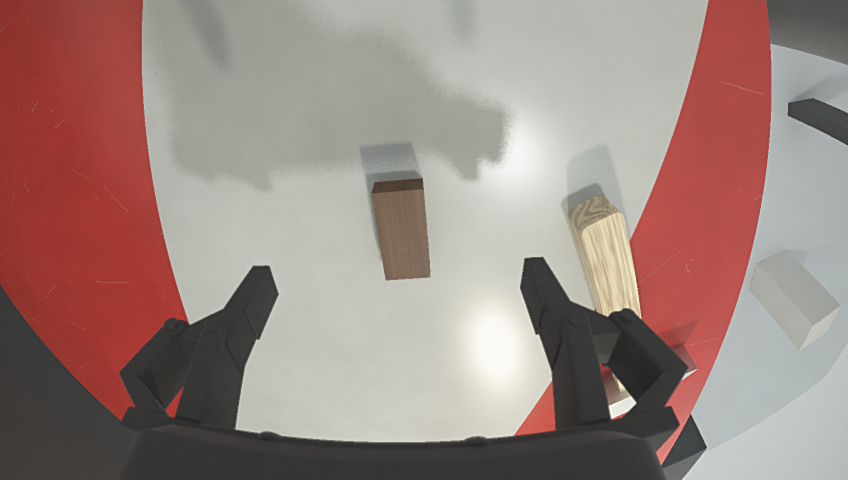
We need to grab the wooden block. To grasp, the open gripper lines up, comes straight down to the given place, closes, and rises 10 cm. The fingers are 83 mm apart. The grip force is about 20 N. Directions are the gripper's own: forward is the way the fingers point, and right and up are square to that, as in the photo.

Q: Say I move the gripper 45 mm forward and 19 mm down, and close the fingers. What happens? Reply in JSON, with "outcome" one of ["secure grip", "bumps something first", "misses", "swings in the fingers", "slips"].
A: {"outcome": "secure grip"}

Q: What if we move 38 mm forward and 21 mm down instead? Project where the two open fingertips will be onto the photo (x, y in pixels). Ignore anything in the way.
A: [312, 265] and [495, 259]

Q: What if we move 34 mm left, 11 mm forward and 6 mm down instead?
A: [213, 273] and [419, 270]

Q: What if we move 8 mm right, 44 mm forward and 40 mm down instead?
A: [338, 289] and [507, 284]
